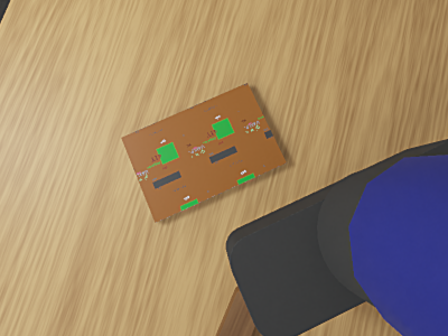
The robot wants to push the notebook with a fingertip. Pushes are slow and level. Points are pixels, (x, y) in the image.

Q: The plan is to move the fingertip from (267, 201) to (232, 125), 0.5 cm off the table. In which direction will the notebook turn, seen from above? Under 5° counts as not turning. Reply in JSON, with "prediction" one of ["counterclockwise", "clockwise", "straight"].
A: {"prediction": "counterclockwise"}
